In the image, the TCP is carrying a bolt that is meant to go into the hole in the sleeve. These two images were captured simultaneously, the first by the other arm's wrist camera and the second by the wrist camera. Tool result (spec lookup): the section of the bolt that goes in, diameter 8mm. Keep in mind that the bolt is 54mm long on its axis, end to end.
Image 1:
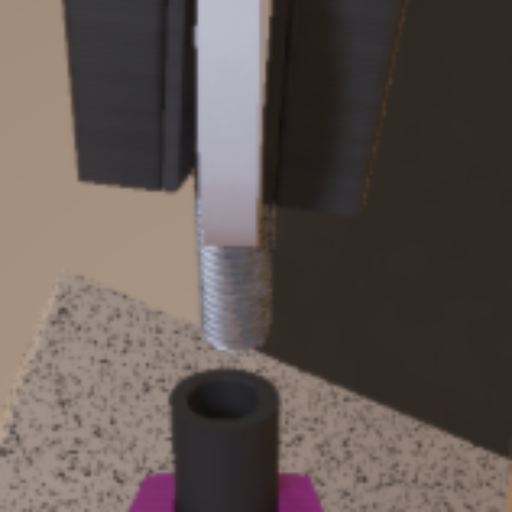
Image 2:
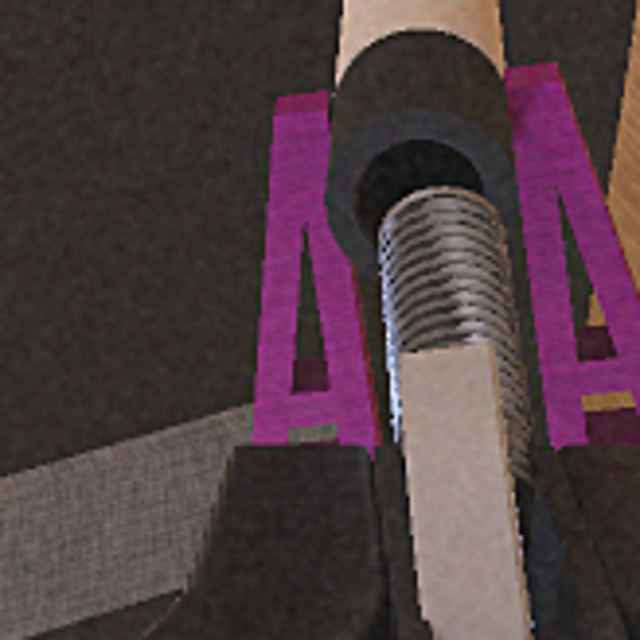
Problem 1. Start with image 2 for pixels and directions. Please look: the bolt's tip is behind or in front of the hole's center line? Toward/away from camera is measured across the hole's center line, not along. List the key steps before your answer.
Image 2: leading end at (441, 232), hole at (421, 200)
Image 1: leading end at (234, 327), hole at (224, 397)
Let g be the gap along the axis, d the offset away from image 2's camera, and s the offset to the right in image 2
s ≈ 1.2 mm
In image 2 it looks 2.0 mm out along the axis: 0.35 g + 0.94 d - 0.01 s = 2.0
In image 1 it looks 7.8 mm out along the axis: 0.83 g - 0.55 d - 0.09 s = 7.8
Solving: g = 8.8 mm, d = -1.1 mm
So: in front
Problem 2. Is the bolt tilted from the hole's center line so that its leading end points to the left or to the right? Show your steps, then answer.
Leading end at (441, 232)
30 mm back along its center line: (480, 584)
If it were straight, that would be at (446, 439)
The difference has a component of 33.8 px to the right
At about 19.13 px/mm, that's 33.8 / 19.13 = 1.8 mm
Its rear end leans asin(1.8 / 30) = 3° that way, so its leading end points to the left
So: left
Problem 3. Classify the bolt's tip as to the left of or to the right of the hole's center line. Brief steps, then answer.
Leading end at (441, 232), hole at (421, 200)
Gap along the axis ≈ 8.8 mm
Pushed straight in, it lands at (440, 185)
Its miss has a component of 18.9 px to the right
Scale that way ≈ 15.2 px/mm
Offset = 18.9 / 15.2 = 1.2 mm
So: right
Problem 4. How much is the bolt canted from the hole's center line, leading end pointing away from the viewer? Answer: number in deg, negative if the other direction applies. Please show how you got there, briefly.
Leading end at (441, 232)
30 mm back along its center line: (480, 584)
If it were straight, that would be at (446, 439)
The difference has a component of 158.3 px away from the viewer
At about 17.02 px/mm, that's 158.3 / 17.02 = 9.3 mm
Its rear end leans asin(9.3 / 30) = 18° that way, so its leading end points toward the viewer
So: -18
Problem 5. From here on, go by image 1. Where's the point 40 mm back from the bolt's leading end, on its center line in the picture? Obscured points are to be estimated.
(233, 6)
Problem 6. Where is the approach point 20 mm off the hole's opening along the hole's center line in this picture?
(219, 239)
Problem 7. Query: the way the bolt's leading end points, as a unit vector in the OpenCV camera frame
[-0.04, 0.53, 0.85]
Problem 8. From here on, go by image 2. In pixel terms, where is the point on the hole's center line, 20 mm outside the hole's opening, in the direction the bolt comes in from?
(421, 317)
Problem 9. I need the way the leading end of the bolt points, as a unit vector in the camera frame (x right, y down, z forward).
[-0.02, -0.61, 0.79]
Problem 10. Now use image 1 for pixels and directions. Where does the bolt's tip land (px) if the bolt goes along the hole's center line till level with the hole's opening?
(236, 393)
